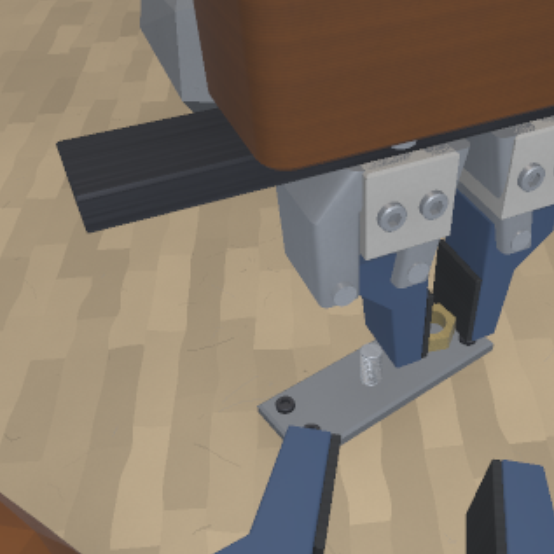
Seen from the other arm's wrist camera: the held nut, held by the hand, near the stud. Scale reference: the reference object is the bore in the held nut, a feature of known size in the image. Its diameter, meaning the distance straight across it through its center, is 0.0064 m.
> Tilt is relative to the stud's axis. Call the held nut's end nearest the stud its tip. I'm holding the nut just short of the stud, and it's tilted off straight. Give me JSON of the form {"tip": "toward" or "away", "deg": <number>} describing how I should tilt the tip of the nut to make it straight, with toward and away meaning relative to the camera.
{"tip": "toward", "deg": 12}
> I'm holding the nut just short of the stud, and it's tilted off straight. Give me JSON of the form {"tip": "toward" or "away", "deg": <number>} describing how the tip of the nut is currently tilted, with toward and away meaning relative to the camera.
{"tip": "away", "deg": 12}
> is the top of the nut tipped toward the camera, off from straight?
yes
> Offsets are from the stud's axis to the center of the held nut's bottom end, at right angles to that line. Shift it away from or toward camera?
Away
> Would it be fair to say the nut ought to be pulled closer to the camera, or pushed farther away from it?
pushed
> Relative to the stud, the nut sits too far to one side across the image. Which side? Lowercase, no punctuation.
right
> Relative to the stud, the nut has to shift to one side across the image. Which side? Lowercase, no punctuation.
left
